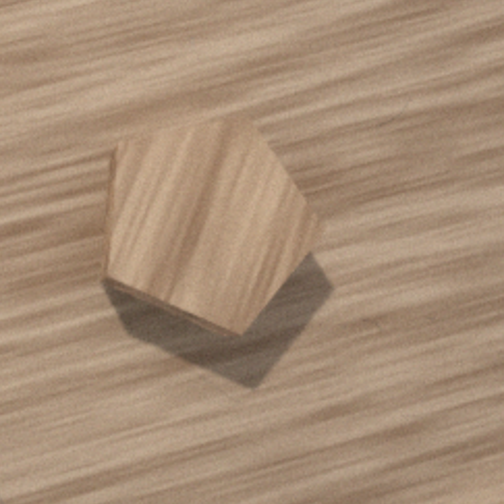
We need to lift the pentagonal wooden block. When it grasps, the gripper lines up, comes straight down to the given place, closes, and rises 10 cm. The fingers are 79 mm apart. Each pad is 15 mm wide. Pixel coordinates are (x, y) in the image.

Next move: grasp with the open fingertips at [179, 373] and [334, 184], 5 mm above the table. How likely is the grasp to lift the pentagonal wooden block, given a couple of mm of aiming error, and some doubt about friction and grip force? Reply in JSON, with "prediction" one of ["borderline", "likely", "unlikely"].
{"prediction": "likely"}
